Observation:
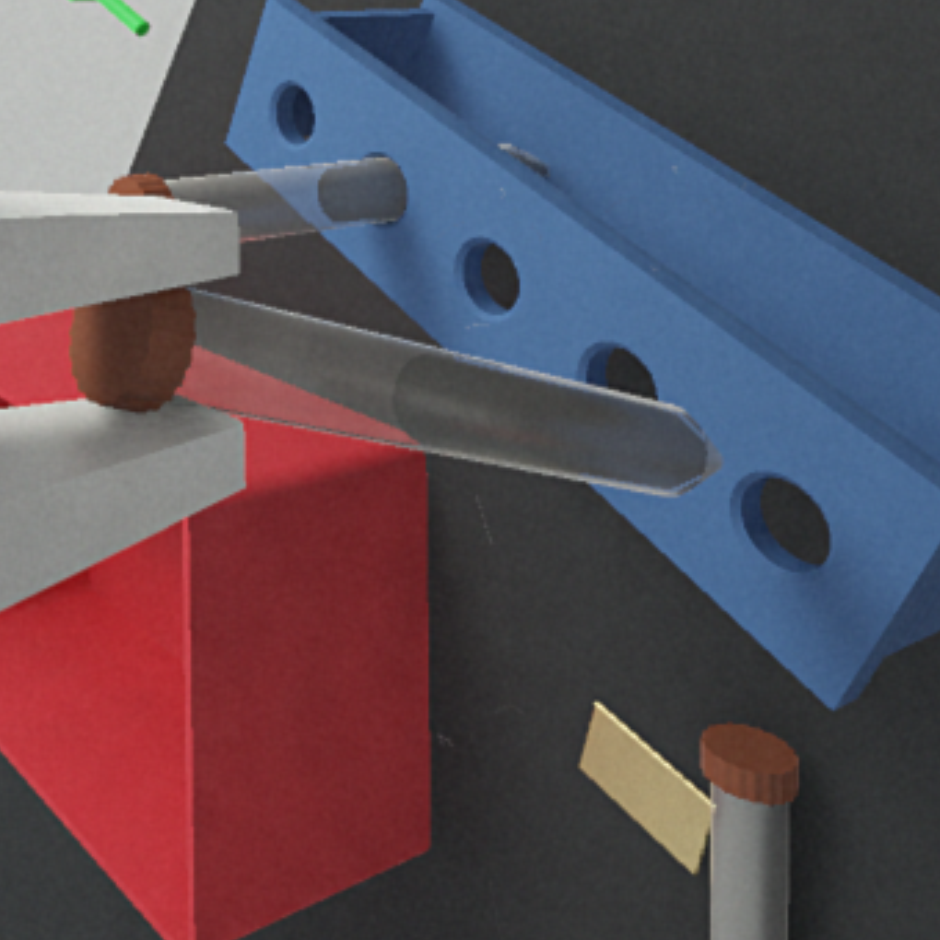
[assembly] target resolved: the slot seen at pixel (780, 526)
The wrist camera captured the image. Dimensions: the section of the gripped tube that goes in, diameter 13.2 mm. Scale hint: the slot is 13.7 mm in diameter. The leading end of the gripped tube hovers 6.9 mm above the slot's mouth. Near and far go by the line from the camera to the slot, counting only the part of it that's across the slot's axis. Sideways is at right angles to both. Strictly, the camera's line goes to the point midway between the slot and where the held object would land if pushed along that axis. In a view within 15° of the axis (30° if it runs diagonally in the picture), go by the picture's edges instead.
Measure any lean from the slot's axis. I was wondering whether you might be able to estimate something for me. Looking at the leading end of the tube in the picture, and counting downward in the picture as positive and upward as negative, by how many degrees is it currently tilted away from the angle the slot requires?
+15°
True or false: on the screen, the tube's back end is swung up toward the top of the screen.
True
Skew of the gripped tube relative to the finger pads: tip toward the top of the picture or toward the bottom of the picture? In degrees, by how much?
Down, 18°
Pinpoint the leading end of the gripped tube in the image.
x=713, y=459
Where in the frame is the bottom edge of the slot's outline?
x=805, y=573
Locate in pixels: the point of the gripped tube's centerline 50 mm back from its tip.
x=488, y=411
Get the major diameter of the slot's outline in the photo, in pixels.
108 px
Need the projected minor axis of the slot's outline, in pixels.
74 px
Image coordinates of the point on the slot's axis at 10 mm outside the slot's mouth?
x=739, y=541
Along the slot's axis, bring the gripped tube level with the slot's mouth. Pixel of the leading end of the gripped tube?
x=740, y=451
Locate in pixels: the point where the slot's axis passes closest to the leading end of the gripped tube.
x=752, y=536
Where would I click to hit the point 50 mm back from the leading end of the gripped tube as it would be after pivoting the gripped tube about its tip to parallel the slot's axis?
x=479, y=532
